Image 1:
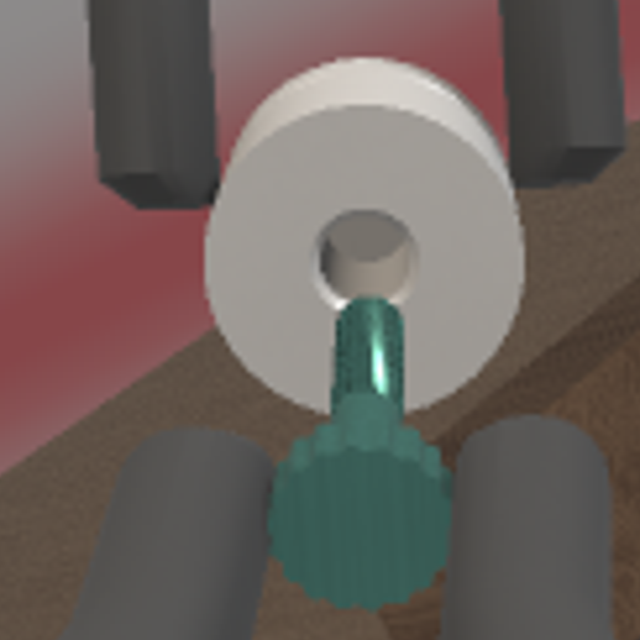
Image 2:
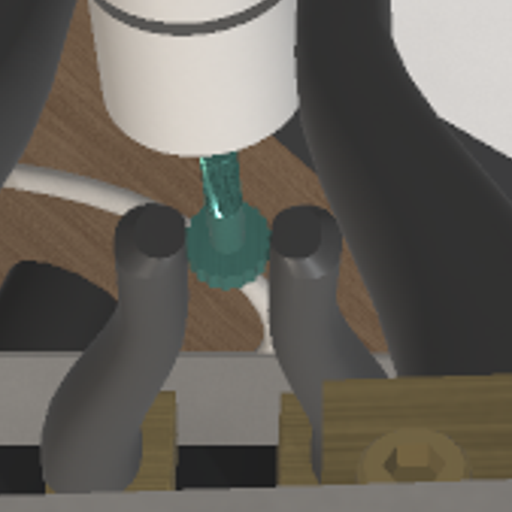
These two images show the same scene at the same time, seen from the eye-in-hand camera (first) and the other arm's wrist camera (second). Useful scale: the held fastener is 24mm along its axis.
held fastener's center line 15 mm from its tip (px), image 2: [225, 214]
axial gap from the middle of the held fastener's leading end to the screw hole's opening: 11.3 mm
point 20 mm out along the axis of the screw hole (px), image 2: [219, 214]
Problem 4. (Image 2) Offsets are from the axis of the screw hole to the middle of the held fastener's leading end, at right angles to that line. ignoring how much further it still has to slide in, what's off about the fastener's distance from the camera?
it's too far
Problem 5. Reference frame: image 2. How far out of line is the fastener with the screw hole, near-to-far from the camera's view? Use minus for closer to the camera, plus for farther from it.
+1.4 mm
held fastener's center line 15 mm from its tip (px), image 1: [365, 447]
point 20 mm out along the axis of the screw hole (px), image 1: [360, 333]
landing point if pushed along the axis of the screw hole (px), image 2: [209, 68]
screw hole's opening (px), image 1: [364, 263]
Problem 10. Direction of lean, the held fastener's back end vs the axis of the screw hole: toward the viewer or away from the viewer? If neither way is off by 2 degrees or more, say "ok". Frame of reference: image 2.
away
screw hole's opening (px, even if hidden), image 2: [205, 79]
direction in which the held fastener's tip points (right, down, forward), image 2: [0.03, -0.62, -0.79]
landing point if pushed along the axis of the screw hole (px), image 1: [371, 285]
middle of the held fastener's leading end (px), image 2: [217, 147]
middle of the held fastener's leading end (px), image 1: [369, 324]
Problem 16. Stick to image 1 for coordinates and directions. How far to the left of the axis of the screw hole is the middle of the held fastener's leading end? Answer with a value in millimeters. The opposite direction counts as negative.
-0.4
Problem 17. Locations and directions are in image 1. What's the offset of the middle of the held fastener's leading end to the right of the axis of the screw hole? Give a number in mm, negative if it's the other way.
0.4
